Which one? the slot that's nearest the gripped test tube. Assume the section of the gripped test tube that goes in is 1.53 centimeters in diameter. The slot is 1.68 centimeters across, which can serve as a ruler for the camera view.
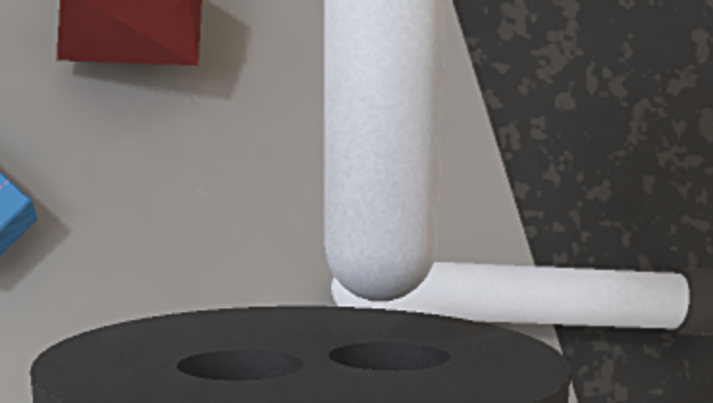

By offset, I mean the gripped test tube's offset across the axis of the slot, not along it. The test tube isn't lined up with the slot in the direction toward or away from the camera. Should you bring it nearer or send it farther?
Nearer
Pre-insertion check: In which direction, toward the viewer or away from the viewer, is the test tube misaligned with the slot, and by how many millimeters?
Away from the viewer, 4.4 mm
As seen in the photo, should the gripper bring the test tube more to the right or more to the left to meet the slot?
It should bring it more to the right.
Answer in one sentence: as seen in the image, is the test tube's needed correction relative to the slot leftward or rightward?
Its needed correction is rightward.
